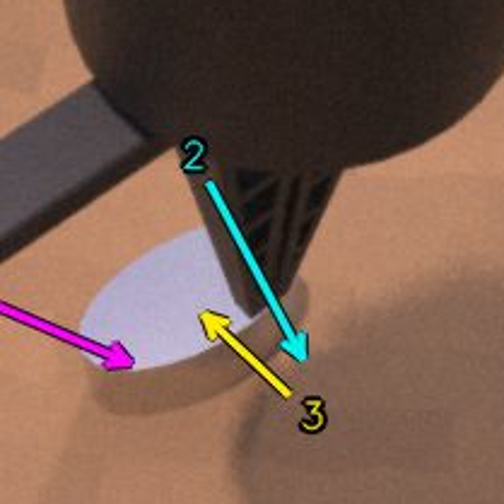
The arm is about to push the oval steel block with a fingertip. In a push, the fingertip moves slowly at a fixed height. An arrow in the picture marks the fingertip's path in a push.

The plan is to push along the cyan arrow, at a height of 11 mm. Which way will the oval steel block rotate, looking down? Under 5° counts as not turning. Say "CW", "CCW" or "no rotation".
CW
